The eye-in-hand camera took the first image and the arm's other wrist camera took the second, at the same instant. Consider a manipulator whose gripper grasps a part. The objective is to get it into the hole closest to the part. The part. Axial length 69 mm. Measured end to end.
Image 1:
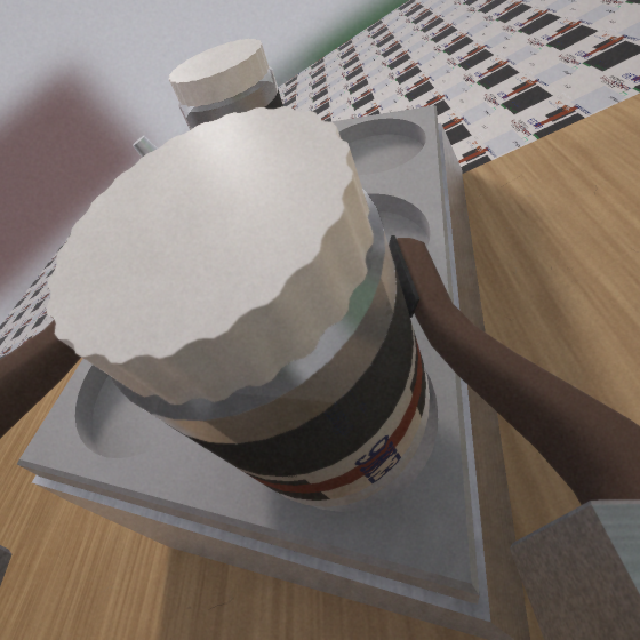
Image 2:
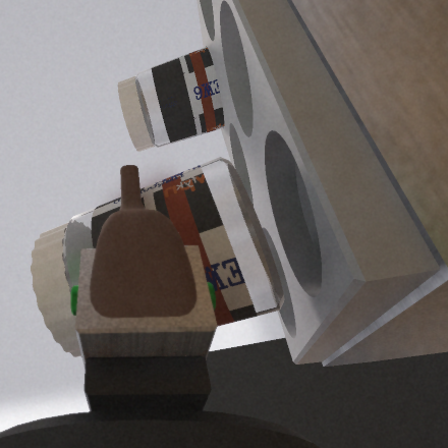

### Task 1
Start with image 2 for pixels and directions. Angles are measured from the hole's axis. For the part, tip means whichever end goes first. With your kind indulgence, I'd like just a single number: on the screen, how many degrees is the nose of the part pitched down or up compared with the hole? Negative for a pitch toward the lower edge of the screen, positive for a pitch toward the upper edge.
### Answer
+7°
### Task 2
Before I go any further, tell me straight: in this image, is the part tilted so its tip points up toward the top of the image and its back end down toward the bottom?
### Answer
Yes
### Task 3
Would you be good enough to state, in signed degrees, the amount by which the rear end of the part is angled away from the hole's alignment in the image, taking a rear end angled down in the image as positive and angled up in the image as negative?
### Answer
+7°
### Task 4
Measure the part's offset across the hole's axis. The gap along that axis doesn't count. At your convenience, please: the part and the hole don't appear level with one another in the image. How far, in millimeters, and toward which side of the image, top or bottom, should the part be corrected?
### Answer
Toward the top, 2.6 mm
